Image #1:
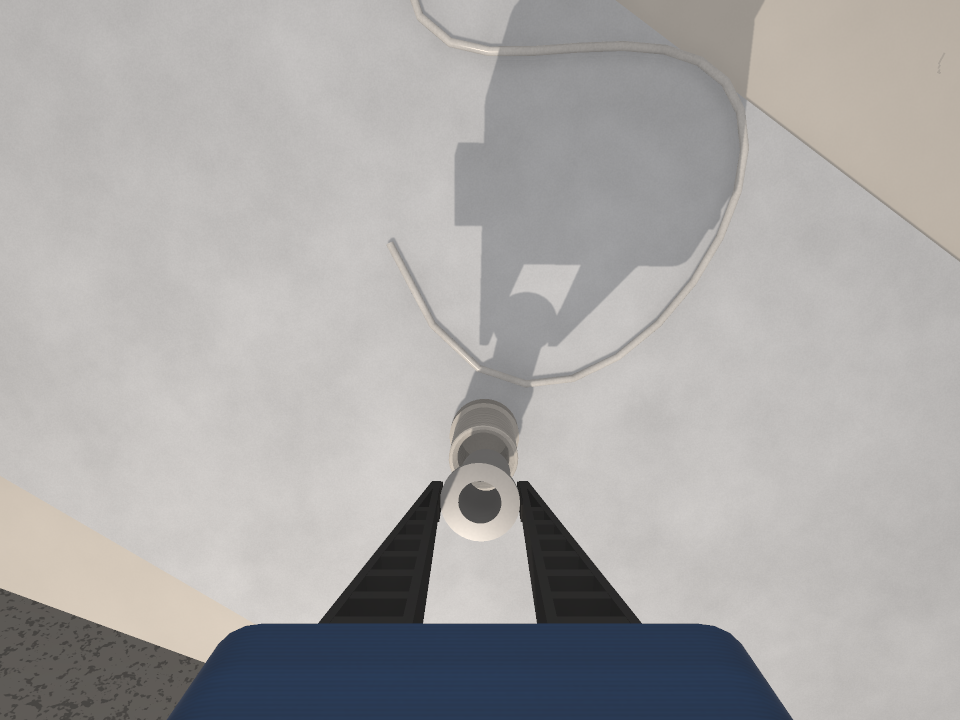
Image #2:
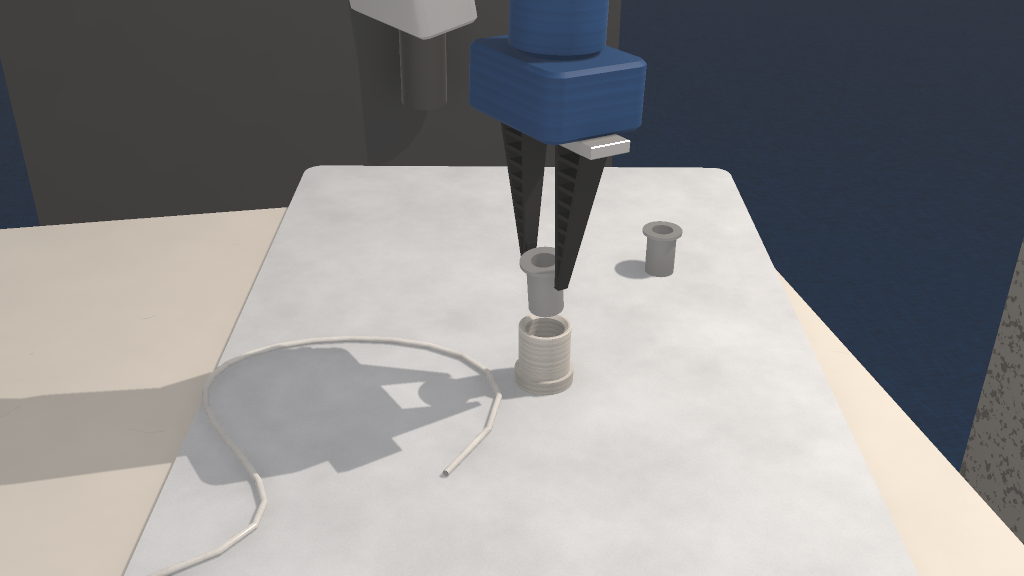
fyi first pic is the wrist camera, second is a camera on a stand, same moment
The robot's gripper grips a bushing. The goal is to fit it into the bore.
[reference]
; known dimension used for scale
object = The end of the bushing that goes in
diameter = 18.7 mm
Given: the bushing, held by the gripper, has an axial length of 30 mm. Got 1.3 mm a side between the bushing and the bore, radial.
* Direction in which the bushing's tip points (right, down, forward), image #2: [0.06, 0.82, 0.58]
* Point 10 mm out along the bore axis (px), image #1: (483, 469)
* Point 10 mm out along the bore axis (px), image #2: (545, 308)
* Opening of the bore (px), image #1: (483, 459)

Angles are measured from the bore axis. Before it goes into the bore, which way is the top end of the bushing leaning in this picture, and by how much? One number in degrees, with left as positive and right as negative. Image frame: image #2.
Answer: 3°

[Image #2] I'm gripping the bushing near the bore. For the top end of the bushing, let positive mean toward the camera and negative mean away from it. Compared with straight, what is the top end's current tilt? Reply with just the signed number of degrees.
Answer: 6

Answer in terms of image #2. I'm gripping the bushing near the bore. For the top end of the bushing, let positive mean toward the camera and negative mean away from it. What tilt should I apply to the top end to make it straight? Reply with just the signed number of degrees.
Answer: -6

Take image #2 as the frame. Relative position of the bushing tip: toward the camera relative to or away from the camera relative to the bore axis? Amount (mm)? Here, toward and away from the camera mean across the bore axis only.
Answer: Away, 1.6 mm

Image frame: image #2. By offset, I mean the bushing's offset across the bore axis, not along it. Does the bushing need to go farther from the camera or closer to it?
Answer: Closer to the camera, by 1.6 mm.
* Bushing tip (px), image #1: (485, 473)
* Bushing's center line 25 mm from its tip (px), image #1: (480, 497)
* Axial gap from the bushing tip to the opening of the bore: 10.4 mm
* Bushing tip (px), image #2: (546, 306)
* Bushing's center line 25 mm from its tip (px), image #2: (544, 267)

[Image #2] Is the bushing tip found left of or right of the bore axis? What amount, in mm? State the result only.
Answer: Right, 0.4 mm
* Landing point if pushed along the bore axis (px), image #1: (485, 462)
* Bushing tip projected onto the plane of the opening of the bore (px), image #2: (545, 323)
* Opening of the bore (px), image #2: (545, 325)
